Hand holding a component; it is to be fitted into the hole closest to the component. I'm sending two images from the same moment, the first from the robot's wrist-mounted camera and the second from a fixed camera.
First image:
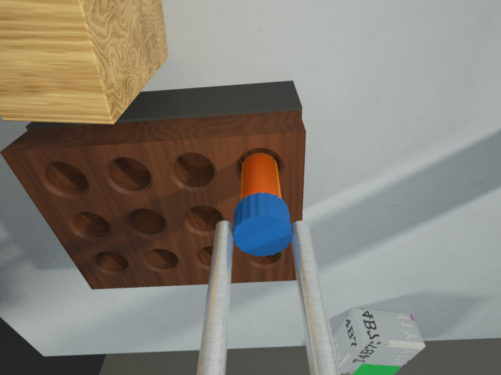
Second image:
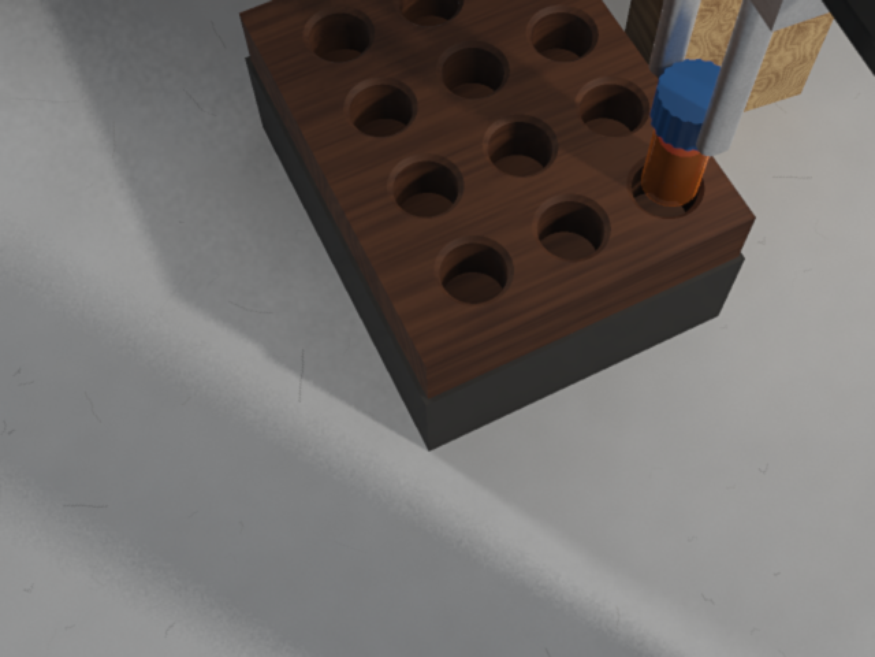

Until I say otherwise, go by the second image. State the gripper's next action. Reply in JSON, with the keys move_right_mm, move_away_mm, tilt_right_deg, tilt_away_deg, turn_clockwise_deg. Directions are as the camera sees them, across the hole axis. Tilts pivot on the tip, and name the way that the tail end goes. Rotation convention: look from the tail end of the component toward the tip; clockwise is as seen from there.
{"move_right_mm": -0.9, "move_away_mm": -0.8, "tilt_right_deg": 0, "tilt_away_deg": 0, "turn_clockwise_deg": 0}
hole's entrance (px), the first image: [259, 169]
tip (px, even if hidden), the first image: [259, 167]
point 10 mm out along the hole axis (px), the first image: [260, 181]
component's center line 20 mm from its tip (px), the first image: [260, 192]
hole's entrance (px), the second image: [665, 185]
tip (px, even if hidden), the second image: [669, 183]
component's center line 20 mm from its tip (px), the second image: [680, 146]
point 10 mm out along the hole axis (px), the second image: [671, 167]
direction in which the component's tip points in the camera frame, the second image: [0.02, 0.43, 0.90]
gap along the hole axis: 0.2 mm
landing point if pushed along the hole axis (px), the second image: [668, 184]
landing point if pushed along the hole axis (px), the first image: [259, 167]
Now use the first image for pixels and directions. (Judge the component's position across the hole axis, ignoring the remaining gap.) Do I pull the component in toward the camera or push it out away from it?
Push it out away from the camera, 1.2 mm.
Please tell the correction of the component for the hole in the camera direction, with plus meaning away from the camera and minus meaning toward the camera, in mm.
+1.2 mm
